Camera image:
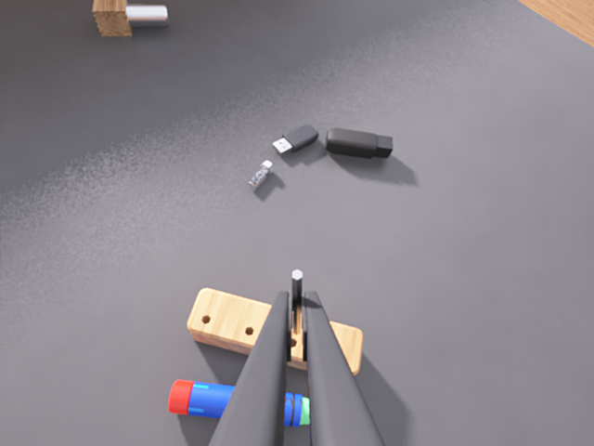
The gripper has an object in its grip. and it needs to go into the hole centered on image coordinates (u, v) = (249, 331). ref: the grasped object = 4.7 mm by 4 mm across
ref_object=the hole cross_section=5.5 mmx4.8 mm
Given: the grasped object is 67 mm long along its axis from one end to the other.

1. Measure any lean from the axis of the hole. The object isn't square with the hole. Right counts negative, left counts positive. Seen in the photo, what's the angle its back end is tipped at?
7°
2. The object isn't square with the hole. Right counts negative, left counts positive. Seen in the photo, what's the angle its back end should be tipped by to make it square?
-7°
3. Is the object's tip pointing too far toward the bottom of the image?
Yes
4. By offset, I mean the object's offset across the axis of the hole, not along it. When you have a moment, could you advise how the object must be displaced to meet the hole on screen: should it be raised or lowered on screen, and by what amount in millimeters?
Raised, 5 mm
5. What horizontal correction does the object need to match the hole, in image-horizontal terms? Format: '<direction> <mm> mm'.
left 25 mm
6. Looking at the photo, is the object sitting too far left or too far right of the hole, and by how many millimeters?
Too far right, 25 mm
